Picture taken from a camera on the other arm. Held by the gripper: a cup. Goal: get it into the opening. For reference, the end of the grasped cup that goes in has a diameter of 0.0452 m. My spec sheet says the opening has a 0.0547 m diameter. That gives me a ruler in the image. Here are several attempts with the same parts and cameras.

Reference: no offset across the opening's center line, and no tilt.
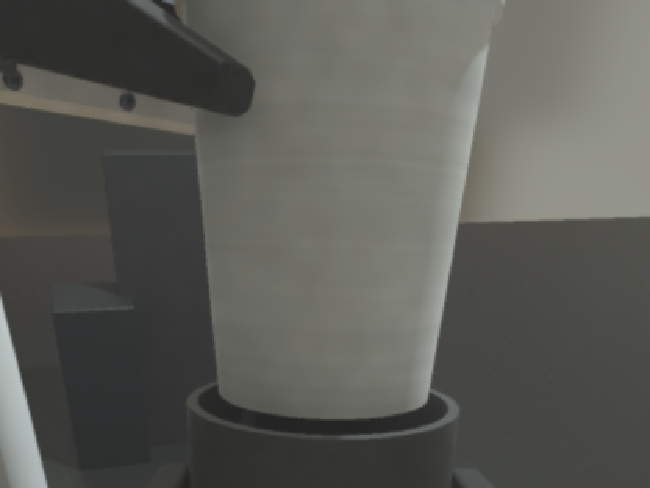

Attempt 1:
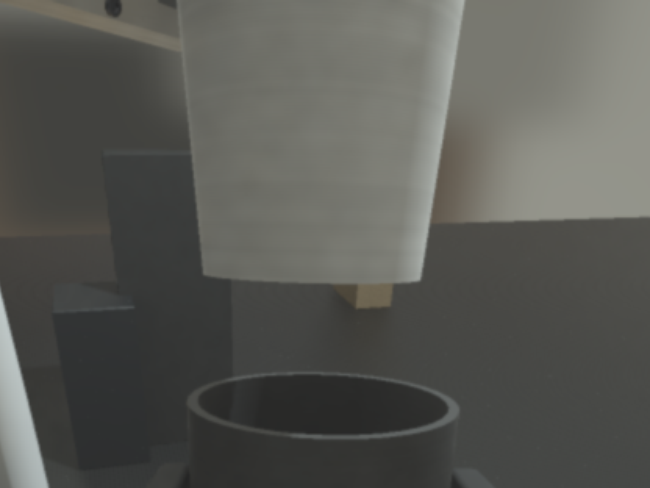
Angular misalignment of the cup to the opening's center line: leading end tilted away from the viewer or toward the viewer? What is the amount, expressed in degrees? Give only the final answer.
0°

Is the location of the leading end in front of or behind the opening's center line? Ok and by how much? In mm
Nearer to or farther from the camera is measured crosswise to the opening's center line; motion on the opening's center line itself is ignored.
Behind, 3 mm

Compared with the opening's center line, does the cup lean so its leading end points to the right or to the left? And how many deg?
0°
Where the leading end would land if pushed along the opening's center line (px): [307, 395]

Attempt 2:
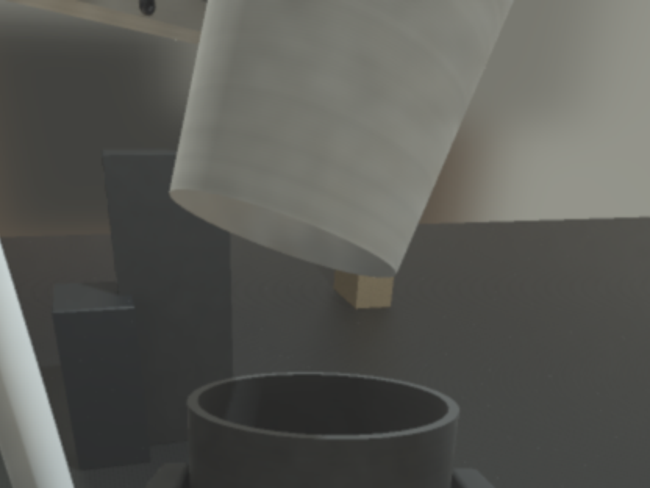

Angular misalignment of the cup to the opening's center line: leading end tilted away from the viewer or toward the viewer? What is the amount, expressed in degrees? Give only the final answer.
Toward, 9°

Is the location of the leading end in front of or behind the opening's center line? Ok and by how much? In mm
In front, 7 mm

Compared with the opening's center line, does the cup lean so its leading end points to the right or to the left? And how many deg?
Left, 17°
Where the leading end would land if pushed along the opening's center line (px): [281, 405]

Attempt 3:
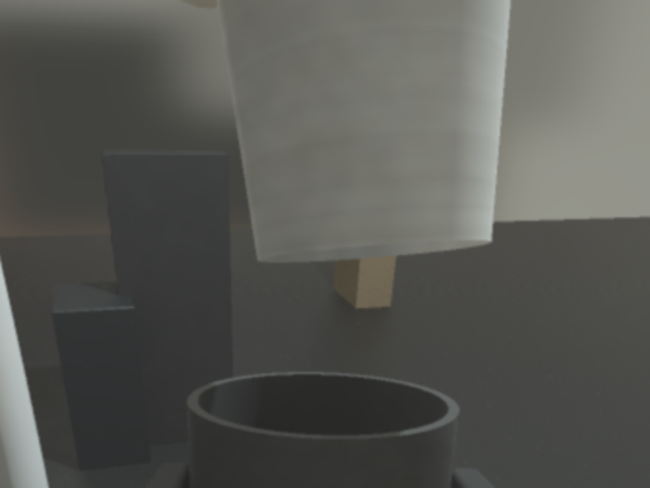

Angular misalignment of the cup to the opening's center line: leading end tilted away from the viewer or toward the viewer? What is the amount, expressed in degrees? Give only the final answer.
Toward, 4°

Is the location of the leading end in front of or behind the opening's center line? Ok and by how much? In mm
In front, 4 mm

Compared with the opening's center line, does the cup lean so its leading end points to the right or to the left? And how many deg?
Right, 6°
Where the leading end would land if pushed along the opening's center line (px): [362, 405]

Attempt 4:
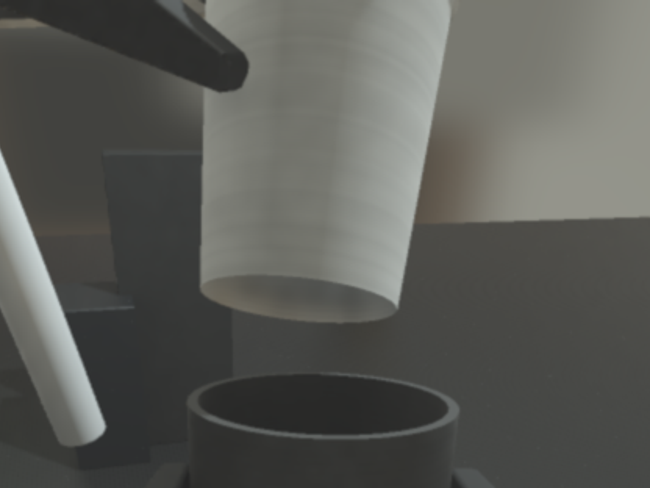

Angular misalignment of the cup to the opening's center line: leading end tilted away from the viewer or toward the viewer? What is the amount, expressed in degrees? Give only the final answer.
Toward, 18°

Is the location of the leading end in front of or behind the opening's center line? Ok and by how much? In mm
Behind, 14 mm

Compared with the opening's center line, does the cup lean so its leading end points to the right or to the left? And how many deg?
Left, 4°
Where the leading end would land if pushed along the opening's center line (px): [296, 384]

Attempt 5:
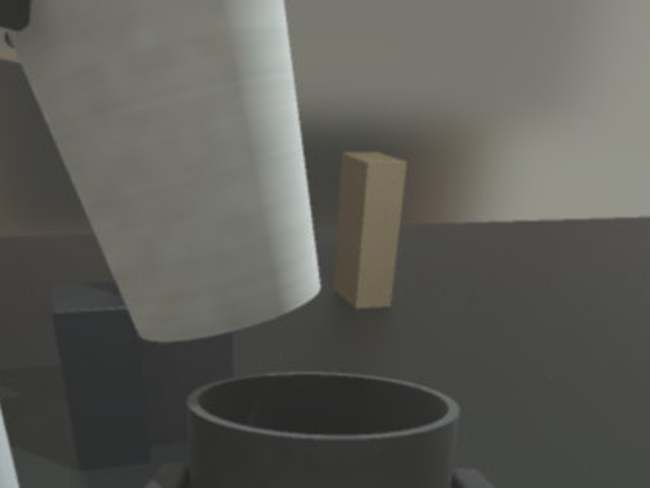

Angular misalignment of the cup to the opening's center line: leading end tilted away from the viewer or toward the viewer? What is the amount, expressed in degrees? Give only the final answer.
Away, 8°

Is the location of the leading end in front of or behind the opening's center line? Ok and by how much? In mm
Behind, 23 mm

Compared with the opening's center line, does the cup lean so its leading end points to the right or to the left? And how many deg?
Right, 14°
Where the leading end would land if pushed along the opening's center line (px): [229, 376]

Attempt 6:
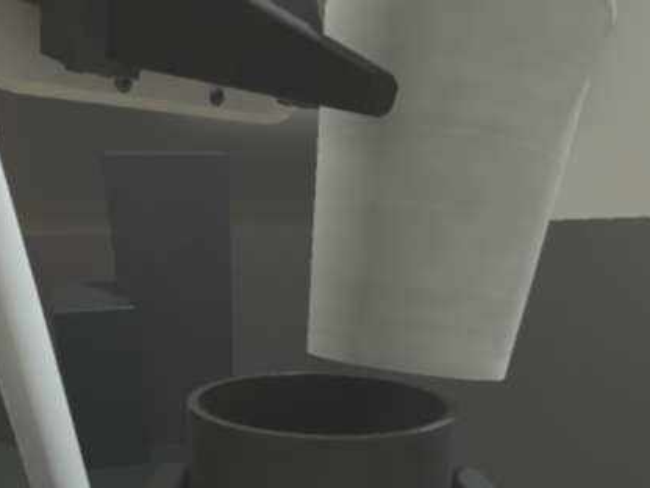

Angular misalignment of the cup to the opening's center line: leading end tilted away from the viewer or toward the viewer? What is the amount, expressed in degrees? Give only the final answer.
Toward, 6°

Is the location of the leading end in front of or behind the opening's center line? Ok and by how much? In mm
Behind, 12 mm

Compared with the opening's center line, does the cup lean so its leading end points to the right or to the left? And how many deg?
Left, 5°
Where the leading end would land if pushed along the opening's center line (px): [401, 390]

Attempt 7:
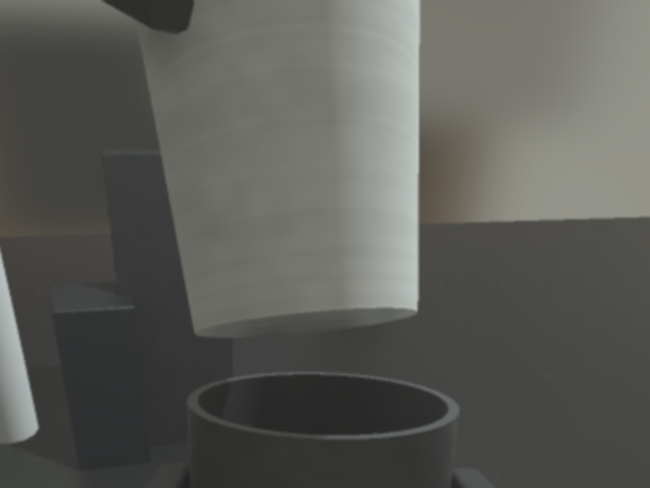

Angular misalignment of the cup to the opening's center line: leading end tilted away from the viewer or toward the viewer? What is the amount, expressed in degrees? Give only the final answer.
Toward, 12°

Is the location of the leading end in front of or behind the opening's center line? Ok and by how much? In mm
In front, 4 mm

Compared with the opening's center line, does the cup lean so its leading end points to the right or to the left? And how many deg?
Right, 7°
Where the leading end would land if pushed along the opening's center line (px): [303, 403]
